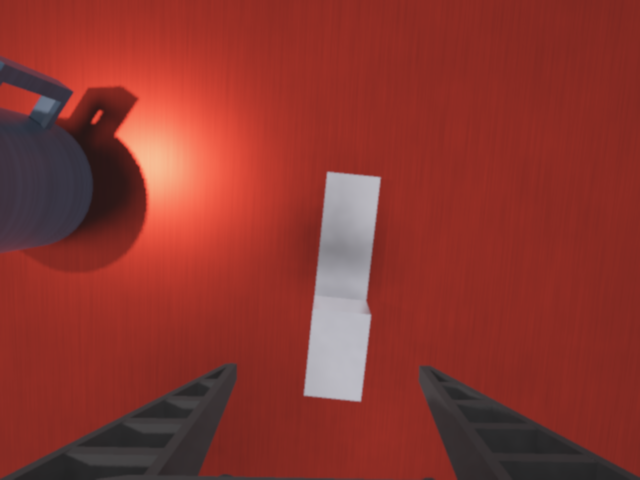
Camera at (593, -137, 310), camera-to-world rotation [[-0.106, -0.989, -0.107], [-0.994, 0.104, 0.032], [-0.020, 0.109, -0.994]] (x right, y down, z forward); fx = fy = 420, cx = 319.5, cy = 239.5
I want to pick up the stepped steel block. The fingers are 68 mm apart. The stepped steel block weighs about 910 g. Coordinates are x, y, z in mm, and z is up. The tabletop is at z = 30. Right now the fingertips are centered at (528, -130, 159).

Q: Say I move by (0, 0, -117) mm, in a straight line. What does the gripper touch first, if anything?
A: Nothing

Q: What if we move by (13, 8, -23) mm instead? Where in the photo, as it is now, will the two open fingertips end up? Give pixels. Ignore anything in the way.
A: (227, 320) and (386, 321)

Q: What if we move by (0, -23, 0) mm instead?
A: (297, 365) and (481, 367)

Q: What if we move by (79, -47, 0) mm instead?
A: (339, 144) and (534, 144)

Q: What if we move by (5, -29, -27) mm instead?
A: (314, 328) and (471, 330)

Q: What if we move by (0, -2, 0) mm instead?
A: (241, 370) and (423, 372)

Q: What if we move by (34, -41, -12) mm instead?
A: (334, 264) and (509, 265)

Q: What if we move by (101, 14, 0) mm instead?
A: (161, 99) and (355, 98)

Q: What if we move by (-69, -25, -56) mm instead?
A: (323, 448) and (453, 450)
